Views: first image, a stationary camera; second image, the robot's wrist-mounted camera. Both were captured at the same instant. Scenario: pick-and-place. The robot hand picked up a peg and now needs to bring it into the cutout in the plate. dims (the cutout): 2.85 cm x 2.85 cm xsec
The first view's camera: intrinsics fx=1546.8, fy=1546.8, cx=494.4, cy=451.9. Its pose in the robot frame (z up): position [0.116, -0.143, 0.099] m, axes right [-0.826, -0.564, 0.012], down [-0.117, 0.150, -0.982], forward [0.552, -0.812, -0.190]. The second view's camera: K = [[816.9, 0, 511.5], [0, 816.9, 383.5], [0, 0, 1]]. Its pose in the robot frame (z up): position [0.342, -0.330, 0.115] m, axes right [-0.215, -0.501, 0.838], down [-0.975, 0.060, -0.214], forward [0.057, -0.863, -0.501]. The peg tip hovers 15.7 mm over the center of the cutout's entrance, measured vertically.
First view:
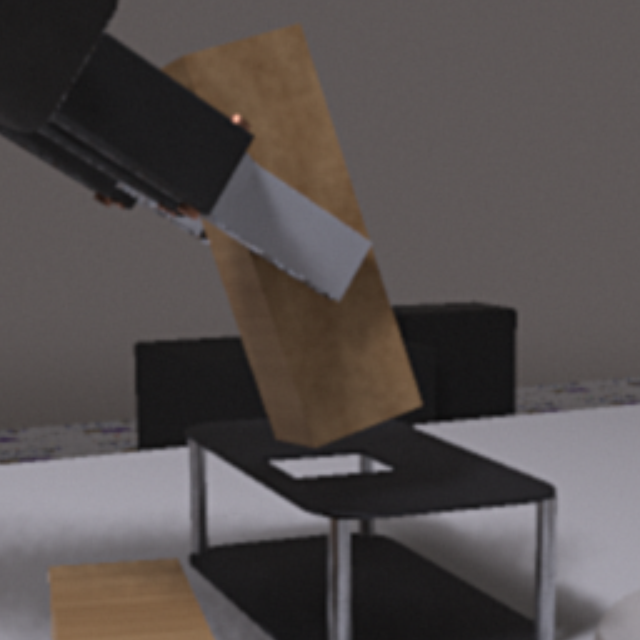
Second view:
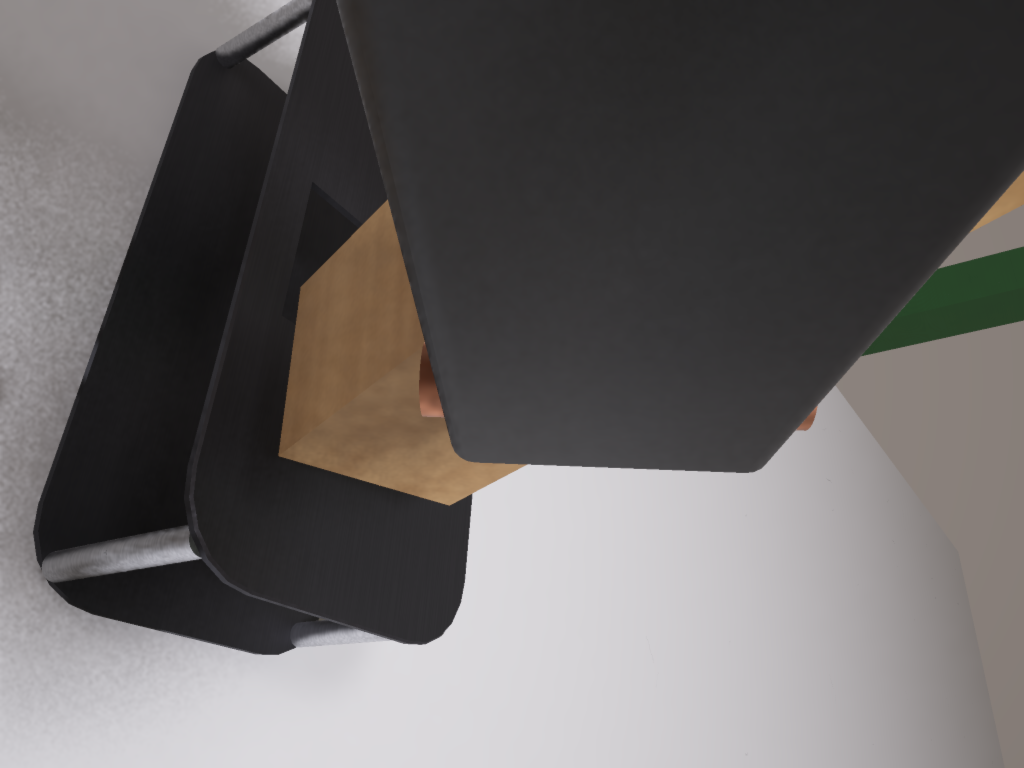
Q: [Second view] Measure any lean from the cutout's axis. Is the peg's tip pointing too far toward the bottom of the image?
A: Yes
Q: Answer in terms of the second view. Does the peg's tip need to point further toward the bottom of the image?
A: No
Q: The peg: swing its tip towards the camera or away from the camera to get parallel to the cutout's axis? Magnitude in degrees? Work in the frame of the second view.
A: towards, 9°
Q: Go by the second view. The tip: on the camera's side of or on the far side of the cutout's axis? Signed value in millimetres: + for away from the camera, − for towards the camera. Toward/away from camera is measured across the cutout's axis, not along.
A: -23.4
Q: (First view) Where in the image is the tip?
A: (347, 422)
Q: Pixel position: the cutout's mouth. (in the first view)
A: (330, 462)
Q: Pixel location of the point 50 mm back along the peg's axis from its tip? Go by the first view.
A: (281, 221)
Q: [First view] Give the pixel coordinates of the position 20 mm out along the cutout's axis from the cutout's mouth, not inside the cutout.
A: (329, 386)
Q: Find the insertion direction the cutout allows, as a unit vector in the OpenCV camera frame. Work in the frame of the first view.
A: [-0.01, 0.98, 0.19]
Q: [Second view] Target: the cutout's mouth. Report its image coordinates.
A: (354, 288)
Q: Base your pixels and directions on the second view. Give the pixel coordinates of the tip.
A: (375, 396)
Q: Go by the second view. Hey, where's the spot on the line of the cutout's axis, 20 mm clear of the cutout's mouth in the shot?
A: (441, 256)
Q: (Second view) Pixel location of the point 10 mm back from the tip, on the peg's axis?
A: (413, 369)
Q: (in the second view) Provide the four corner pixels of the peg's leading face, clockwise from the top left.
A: (300, 287), (451, 350), (449, 505), (278, 456)
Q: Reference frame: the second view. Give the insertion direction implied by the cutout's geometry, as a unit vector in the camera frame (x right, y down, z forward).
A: [-0.84, 0.21, 0.50]
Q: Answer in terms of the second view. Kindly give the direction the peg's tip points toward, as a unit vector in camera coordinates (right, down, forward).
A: [-0.65, 0.41, 0.64]
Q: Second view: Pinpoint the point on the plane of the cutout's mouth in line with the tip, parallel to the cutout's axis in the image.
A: (302, 417)
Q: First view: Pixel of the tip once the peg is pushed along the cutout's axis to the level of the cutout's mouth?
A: (348, 486)
